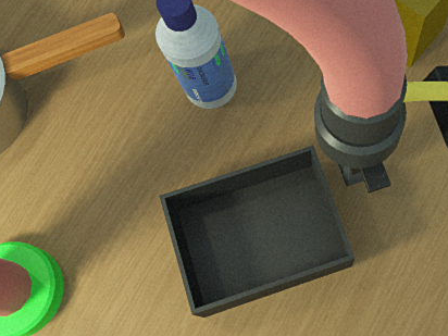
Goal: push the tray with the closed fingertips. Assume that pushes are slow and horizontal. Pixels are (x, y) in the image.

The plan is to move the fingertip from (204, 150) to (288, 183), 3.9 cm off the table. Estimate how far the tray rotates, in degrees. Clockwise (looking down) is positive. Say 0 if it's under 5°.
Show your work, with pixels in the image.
In the image, it goes mostly right.
The center of mass is at (259, 233). Projected to the push's height, it's at (256, 228).
The push's line passes above the center of mass.
Pushing right, above the center of mass, turns it clockwise.
Answer: 24
